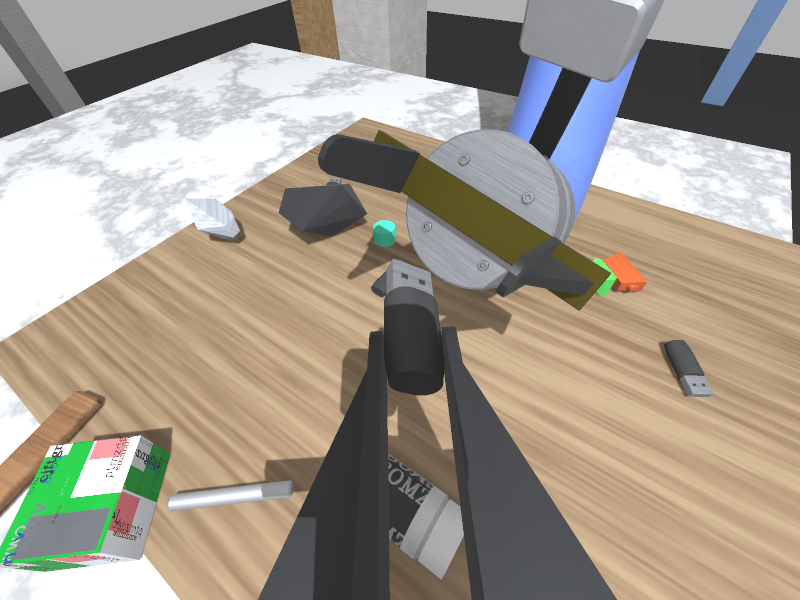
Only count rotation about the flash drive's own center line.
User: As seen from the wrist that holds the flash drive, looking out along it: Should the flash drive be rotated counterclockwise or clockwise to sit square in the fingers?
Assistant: counterclockwise
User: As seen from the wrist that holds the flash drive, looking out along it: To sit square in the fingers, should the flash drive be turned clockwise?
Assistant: no
